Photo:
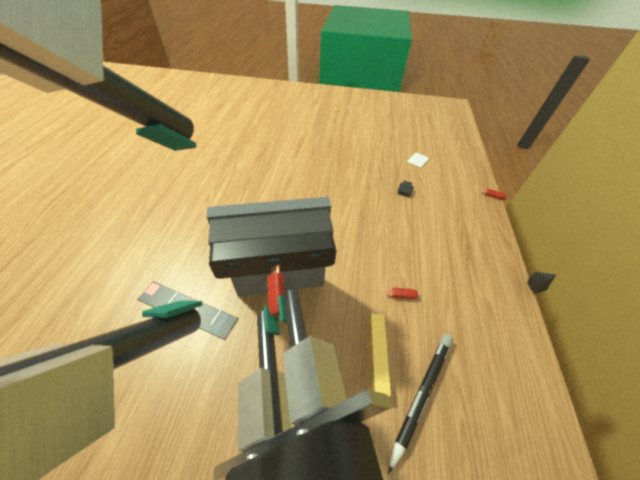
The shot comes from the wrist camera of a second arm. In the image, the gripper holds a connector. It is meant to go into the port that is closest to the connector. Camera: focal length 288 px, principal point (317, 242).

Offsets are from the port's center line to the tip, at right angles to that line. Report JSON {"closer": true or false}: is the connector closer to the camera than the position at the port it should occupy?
{"closer": false}
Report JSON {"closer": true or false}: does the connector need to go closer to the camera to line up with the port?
{"closer": true}
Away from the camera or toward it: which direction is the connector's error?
Away from the camera.
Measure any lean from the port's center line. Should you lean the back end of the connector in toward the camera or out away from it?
toward
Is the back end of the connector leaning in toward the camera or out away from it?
away
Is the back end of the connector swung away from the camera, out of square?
Yes
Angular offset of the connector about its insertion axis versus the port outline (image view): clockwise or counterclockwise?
counterclockwise
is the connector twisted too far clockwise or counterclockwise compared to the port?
counterclockwise
